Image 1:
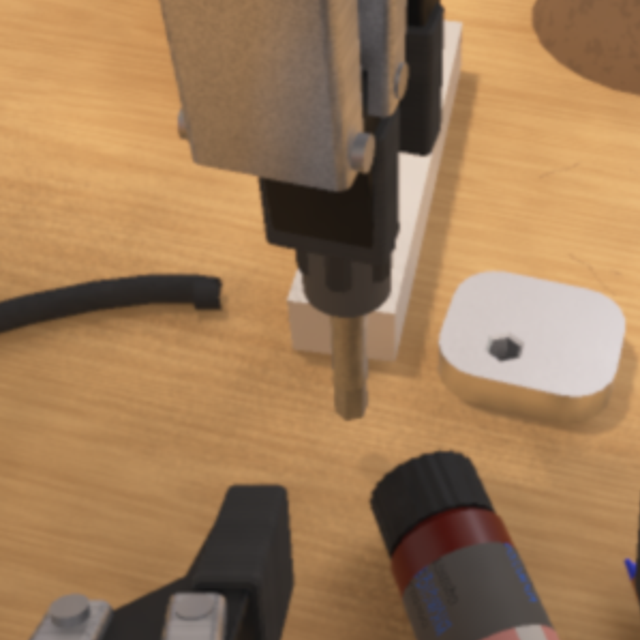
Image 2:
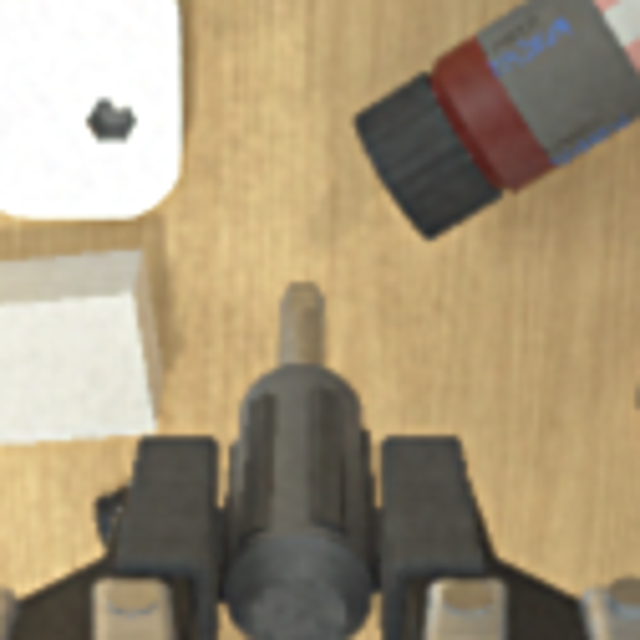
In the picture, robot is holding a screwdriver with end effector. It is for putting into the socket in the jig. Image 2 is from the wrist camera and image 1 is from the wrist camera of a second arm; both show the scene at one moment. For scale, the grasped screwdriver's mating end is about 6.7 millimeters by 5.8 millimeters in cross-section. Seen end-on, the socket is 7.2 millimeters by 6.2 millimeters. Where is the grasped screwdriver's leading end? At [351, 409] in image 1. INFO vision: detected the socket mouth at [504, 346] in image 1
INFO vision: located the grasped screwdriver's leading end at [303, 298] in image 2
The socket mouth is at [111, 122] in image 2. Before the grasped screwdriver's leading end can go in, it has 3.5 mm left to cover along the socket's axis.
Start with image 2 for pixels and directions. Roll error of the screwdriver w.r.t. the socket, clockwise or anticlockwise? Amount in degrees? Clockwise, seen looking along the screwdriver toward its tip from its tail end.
1.2 degrees anticlockwise
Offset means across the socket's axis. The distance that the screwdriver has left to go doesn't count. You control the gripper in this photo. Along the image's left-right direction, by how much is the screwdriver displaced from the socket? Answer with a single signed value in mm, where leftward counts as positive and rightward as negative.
-30.9 mm
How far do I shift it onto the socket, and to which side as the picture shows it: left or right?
30.9 mm to the left
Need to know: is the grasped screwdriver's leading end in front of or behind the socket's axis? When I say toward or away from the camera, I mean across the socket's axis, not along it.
behind
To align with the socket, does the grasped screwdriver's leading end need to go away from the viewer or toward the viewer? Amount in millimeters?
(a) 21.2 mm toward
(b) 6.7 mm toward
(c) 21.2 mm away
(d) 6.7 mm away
a
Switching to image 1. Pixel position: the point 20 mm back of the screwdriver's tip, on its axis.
[349, 342]
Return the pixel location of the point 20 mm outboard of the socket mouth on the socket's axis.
[511, 281]
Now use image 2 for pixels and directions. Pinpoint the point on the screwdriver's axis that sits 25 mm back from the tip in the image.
[301, 379]
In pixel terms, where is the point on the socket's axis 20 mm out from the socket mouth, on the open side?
[93, 173]
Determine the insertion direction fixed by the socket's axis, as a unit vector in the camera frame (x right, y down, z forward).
[0.00, -0.39, 0.92]
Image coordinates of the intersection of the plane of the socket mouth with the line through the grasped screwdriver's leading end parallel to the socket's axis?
[302, 287]
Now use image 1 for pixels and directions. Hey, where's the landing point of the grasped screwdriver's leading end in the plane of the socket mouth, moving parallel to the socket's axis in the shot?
[352, 420]
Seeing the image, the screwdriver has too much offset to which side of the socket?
The left
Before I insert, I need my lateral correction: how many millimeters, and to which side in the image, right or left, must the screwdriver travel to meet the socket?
31.3 mm, right
